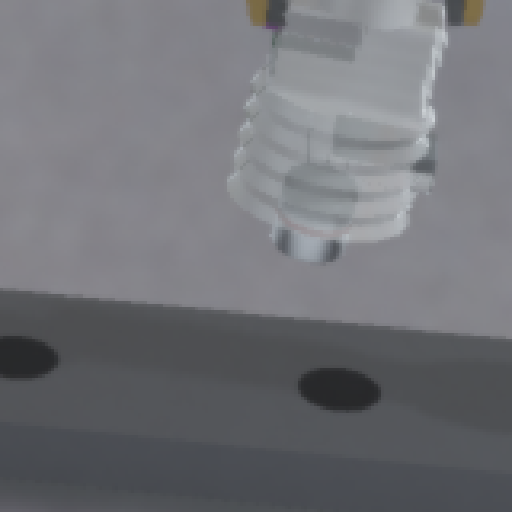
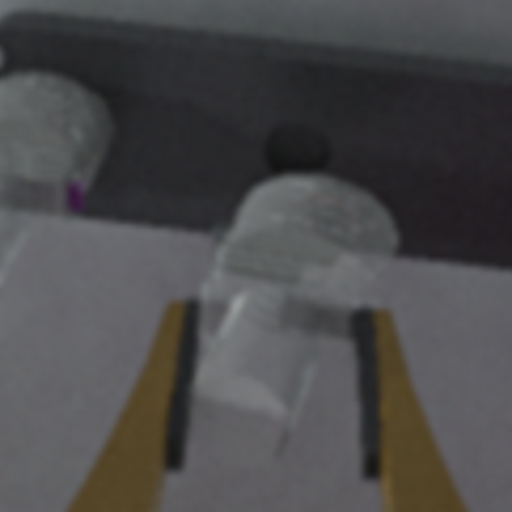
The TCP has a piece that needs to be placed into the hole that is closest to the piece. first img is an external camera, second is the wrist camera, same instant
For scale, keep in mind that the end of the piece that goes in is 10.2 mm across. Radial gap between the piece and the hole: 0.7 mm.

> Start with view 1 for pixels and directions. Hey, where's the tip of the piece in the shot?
(307, 244)
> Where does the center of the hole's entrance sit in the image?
(339, 389)
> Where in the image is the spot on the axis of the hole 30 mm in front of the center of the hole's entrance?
(361, 198)
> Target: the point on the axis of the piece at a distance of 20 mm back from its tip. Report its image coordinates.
(339, 117)
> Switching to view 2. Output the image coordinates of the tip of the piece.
(325, 212)
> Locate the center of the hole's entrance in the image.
(296, 151)
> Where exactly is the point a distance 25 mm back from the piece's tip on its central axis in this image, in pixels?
(293, 286)
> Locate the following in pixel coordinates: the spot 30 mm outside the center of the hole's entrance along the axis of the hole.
(279, 235)
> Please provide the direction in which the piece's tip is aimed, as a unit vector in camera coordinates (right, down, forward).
[0.21, -0.38, 0.90]
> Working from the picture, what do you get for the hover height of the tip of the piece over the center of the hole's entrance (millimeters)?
22.9
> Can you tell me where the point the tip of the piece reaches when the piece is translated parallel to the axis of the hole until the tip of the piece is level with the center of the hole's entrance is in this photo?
(334, 150)
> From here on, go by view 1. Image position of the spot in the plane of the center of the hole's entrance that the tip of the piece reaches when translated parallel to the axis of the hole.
(291, 389)
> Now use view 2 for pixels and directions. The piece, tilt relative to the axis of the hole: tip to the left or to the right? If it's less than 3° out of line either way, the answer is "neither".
right
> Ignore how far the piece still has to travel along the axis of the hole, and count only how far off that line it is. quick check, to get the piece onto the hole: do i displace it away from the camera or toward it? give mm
away from the camera, 1.6 mm
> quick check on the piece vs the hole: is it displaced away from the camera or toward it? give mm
toward the camera, 1.6 mm
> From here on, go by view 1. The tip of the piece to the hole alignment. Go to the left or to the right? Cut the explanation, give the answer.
right
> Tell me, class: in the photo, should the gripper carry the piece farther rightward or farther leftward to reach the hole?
It should carry it farther rightward.
